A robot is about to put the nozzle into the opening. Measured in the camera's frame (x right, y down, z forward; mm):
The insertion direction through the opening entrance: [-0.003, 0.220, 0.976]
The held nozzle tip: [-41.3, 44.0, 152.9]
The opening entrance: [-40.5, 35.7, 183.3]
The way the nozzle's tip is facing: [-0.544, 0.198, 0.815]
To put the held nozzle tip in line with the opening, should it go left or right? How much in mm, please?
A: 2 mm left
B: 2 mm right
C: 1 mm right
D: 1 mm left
C
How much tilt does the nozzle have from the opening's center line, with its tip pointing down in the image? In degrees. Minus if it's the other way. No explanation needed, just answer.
1
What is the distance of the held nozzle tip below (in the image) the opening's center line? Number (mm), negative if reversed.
15
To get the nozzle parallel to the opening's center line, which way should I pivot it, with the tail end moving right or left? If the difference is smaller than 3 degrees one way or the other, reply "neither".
Left
